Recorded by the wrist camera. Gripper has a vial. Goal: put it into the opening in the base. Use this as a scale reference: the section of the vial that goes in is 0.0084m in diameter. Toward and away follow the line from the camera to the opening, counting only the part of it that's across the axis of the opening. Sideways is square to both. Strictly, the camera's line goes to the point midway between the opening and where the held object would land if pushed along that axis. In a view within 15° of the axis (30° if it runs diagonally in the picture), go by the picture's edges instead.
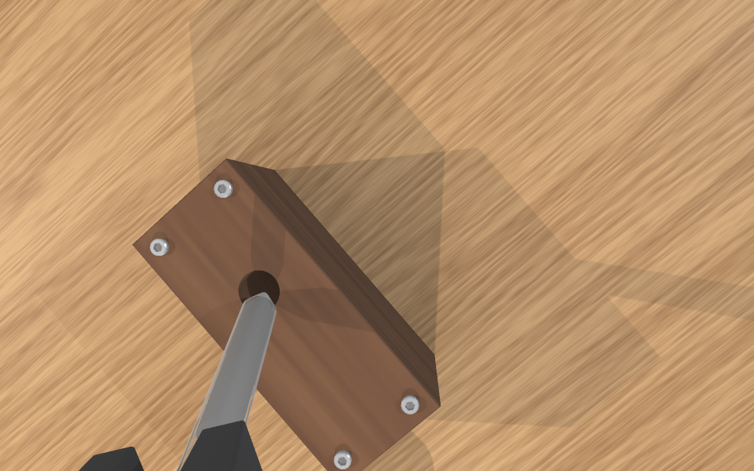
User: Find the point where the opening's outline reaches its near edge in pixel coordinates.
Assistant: (276, 280)
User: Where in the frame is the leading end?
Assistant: (263, 295)
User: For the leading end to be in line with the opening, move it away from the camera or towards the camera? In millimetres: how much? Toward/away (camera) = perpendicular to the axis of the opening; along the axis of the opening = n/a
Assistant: away, 0.7 mm
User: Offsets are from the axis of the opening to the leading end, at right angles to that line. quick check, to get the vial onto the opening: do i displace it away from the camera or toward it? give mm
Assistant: away from the camera, 0.7 mm
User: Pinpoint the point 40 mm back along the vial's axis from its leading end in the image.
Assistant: (228, 403)
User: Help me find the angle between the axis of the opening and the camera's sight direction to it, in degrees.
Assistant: 20 degrees
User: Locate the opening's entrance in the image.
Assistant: (259, 291)
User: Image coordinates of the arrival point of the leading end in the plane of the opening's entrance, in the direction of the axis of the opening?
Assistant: (264, 295)
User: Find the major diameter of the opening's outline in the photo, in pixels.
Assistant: 42 px
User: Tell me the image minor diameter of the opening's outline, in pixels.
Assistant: 41 px
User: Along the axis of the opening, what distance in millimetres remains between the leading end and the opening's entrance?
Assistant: 0.5 mm
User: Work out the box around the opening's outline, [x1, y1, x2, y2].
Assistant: [238, 270, 279, 312]
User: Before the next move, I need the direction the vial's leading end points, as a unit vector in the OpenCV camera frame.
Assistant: [-0.04, -0.38, 0.92]
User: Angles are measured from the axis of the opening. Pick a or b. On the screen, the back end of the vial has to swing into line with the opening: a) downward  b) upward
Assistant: b
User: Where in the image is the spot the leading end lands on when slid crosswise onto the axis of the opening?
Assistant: (258, 291)
